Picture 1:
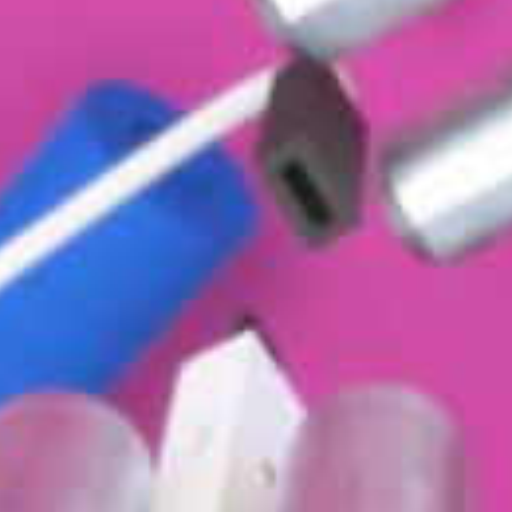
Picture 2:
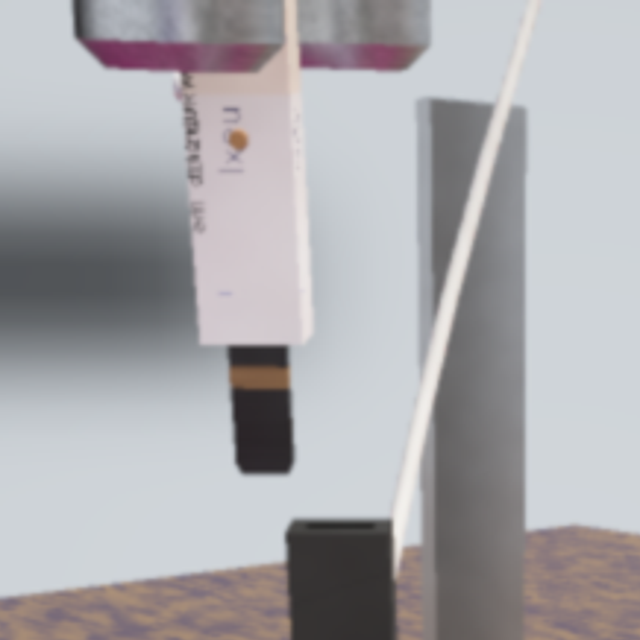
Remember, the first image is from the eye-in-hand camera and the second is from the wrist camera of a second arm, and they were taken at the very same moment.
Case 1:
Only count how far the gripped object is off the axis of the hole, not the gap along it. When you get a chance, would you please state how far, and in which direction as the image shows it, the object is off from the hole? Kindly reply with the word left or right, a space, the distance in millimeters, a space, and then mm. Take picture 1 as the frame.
left 1.7 mm
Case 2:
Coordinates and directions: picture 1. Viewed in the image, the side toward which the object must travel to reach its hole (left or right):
Right
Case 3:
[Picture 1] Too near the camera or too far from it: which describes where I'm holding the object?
Too far from it.
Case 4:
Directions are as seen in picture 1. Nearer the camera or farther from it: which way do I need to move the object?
Nearer the camera.
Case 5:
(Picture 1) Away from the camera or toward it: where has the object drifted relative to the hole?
Away from it
